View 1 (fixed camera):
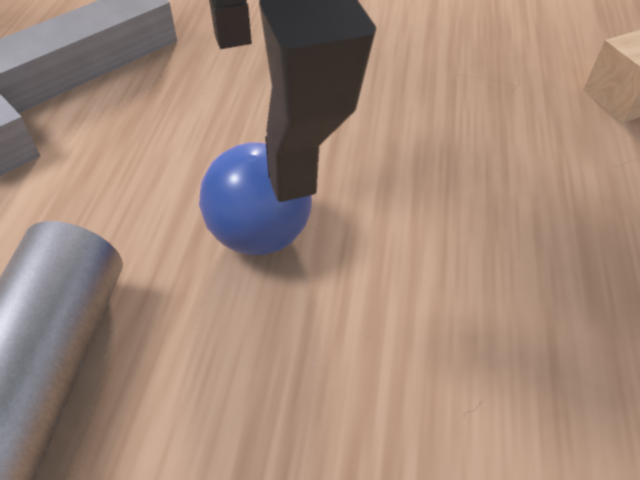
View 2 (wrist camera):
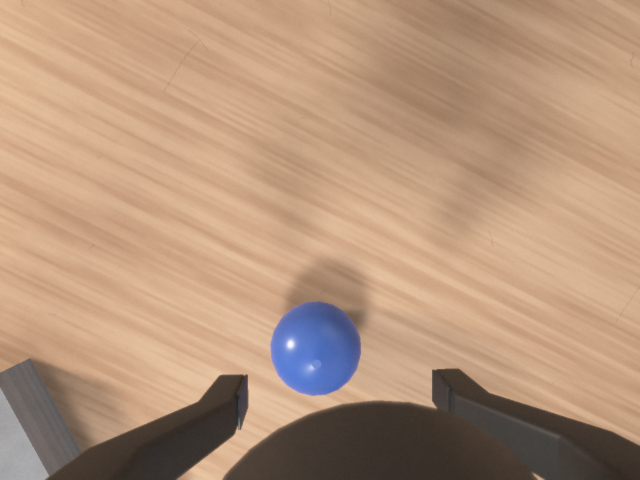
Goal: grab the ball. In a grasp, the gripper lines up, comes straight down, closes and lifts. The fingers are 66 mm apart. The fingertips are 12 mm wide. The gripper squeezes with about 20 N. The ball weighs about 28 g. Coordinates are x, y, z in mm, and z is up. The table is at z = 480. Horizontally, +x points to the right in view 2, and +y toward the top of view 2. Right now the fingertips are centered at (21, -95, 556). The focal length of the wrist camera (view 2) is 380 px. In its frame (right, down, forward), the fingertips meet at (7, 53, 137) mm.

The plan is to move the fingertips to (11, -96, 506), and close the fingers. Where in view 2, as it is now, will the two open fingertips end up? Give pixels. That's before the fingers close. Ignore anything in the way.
(244, 346) and (379, 342)

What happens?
It's held firmly, and lifts cleanly.

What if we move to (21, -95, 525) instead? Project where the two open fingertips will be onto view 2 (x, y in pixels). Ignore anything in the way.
(259, 359) and (409, 355)

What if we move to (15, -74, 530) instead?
(243, 313) and (399, 310)

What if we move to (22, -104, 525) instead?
(263, 378) and (412, 373)

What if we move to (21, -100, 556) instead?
(248, 402) and (431, 397)

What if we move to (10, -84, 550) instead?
(222, 353) and (400, 348)
